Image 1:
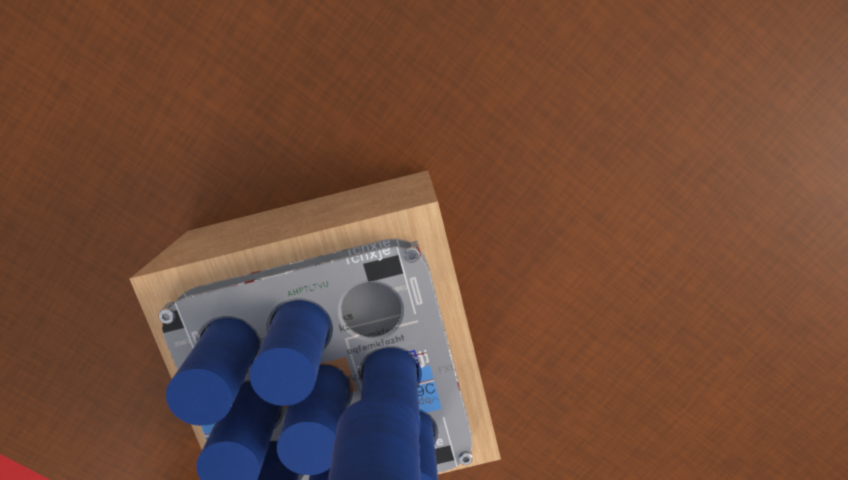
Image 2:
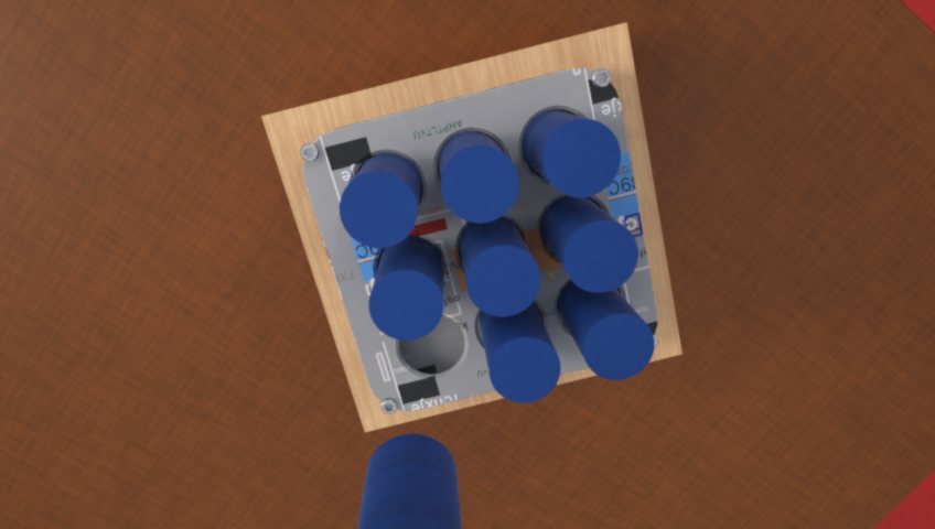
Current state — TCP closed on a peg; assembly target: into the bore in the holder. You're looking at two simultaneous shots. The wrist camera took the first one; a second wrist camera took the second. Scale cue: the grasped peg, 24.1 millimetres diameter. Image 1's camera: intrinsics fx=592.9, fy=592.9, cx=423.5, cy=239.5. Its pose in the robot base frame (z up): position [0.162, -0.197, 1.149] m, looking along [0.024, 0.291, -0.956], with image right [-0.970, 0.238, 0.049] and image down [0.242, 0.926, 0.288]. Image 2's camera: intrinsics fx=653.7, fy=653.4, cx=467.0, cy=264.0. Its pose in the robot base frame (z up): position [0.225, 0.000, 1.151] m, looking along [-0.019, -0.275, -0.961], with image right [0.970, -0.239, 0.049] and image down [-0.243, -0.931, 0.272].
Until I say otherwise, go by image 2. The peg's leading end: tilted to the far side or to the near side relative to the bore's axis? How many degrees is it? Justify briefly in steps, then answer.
If it were straight, the peg would be seen about 34° from end-on
It's seen about 31° from end-on
Its rear end leans 34 - 31 = 3° to the near side, so its leading end points to the far side
=> 3° to the far side
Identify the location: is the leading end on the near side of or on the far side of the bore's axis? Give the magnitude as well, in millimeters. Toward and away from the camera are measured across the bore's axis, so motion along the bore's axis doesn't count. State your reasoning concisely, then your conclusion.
Image 2: leading end at (411, 475), bore at (432, 345)
Image 1: leading end at (377, 431), bore at (371, 311)
Let g be the gap along the axis, d the offset away from image 2's camera, and s the offset to the right in image 2
s ≈ -5.1 mm
In image 2 it looks 34.4 mm out along the axis: 0.39 g + 0.92 d + 0.02 s = 34.4
In image 1 it looks 34.9 mm out along the axis: 0.4 g - 0.91 d + 0.06 s = 34.9
Solving: g = 88.2 mm, d = 0.1 mm
=> 0.1 mm to the far side
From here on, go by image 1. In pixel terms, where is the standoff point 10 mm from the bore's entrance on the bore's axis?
(370, 320)
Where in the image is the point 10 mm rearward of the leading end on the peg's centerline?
(376, 454)
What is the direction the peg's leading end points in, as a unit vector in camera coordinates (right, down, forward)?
[-0.03, -0.34, 0.94]
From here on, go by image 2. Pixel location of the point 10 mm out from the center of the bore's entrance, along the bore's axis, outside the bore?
(432, 355)
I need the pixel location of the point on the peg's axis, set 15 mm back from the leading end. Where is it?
(410, 508)
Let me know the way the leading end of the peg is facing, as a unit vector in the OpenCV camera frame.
[-0.06, -0.22, 0.97]
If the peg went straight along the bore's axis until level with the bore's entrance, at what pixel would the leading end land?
(419, 345)
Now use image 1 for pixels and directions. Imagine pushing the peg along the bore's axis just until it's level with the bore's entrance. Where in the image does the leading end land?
(382, 310)
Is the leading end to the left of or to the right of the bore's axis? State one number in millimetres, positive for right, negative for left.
5.1
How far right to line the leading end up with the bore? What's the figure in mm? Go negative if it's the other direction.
-5.1
